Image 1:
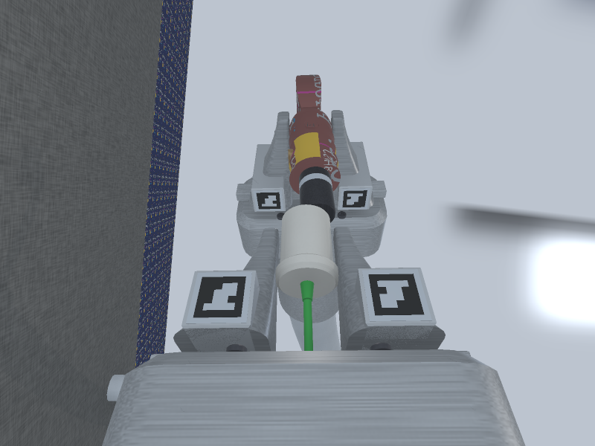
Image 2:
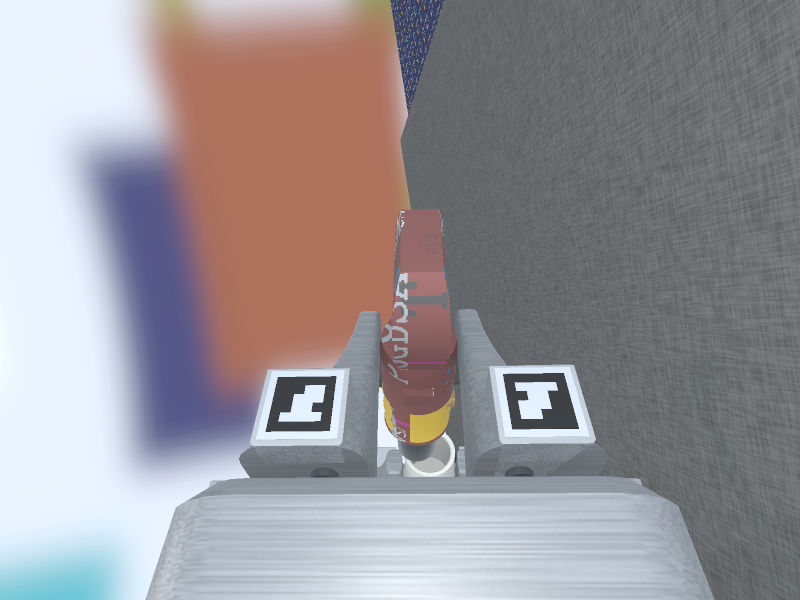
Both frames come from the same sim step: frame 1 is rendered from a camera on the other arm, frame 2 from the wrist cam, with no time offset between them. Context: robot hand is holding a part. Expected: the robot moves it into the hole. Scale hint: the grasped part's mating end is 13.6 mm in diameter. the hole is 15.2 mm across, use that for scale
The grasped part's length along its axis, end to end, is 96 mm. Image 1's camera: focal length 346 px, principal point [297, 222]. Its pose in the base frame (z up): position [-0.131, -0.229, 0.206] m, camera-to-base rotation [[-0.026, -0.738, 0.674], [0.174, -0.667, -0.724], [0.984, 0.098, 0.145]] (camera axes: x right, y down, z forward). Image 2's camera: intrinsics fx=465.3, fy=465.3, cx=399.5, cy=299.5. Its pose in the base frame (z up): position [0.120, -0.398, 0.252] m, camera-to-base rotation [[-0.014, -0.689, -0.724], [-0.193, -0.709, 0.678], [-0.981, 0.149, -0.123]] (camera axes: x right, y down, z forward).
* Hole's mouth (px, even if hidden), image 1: [305, 221]
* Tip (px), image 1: [318, 215]
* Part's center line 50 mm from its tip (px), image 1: [311, 140]
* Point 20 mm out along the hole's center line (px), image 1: [305, 187]
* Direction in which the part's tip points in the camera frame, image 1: [0.02, 0.73, -0.68]
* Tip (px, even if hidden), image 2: [416, 444]
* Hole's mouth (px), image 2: [429, 451]
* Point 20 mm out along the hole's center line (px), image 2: [429, 424]
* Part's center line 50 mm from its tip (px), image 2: [418, 364]
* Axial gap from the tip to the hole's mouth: 0.9 mm
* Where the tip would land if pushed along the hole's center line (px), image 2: [416, 445]
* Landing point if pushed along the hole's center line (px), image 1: [318, 217]
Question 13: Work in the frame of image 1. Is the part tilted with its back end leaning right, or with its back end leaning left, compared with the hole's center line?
Left
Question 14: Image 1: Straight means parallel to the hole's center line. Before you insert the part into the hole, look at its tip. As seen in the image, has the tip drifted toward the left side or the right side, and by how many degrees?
The right side, 2 degrees
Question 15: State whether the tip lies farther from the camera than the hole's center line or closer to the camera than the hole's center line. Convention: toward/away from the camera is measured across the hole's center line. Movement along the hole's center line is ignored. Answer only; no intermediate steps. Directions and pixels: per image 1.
Closer
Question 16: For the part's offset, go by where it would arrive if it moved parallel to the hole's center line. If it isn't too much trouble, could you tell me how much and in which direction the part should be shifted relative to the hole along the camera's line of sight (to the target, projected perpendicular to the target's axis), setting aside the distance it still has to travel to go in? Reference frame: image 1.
2.1 mm away from the camera
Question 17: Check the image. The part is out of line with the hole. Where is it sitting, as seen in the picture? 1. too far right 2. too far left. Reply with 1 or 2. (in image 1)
1
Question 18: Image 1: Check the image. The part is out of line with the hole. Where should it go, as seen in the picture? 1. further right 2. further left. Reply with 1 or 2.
2
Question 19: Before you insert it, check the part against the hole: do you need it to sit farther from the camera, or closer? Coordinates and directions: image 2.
Closer
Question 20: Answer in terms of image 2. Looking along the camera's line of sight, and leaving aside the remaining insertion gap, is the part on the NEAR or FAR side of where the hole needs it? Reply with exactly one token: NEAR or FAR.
FAR
